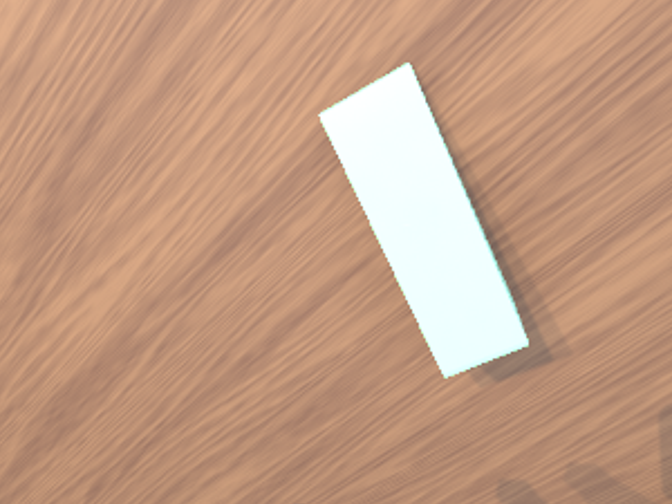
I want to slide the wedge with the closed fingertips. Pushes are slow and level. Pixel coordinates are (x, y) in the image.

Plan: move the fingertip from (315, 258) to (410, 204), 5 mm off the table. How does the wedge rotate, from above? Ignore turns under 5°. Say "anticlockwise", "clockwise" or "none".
clockwise
